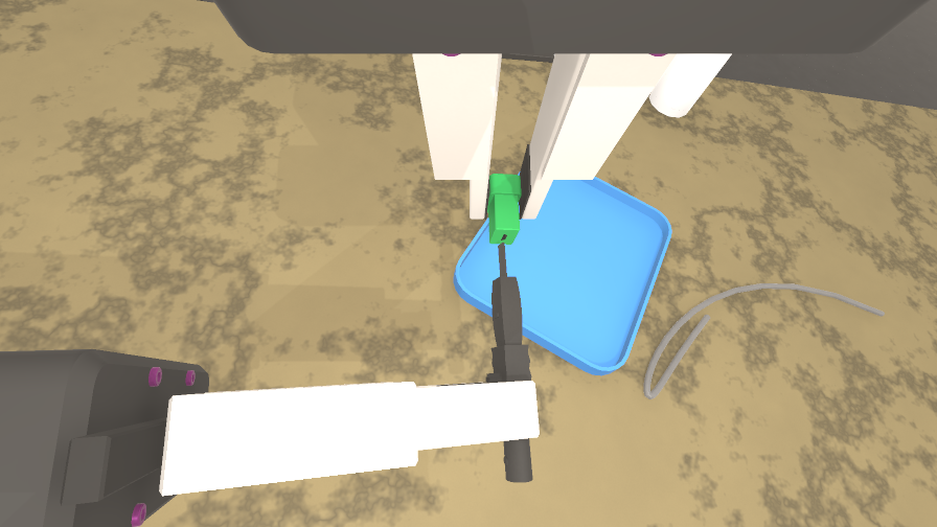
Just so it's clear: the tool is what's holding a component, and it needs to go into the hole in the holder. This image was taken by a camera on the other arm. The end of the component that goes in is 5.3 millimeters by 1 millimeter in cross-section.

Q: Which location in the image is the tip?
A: (501, 243)
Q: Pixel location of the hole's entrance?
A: (504, 237)
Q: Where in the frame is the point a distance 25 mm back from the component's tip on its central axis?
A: (506, 306)
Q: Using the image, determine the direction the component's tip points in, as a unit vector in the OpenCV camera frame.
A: [-0.05, -0.97, 0.24]
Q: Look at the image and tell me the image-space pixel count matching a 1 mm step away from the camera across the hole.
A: 1.0
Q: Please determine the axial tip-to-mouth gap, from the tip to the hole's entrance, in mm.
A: 2.9
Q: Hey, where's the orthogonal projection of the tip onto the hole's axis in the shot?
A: (504, 243)
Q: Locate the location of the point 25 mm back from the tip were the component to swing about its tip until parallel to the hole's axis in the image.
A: (504, 304)
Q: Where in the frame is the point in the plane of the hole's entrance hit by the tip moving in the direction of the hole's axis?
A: (501, 237)
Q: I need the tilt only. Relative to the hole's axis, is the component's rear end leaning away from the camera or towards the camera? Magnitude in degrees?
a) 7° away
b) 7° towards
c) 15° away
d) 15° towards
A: a
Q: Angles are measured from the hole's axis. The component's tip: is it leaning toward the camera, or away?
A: toward
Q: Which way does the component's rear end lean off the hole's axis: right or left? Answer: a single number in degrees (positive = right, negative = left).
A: +1
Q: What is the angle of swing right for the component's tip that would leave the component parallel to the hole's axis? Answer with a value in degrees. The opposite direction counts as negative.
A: +1
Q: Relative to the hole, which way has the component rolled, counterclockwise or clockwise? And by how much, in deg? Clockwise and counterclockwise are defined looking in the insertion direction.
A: Hard to tell from this view: probably between 27° clockwise and 10° counterclockwise. I'd look again from closer, or from another side.
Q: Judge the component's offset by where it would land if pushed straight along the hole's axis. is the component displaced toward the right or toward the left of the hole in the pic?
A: toward the left
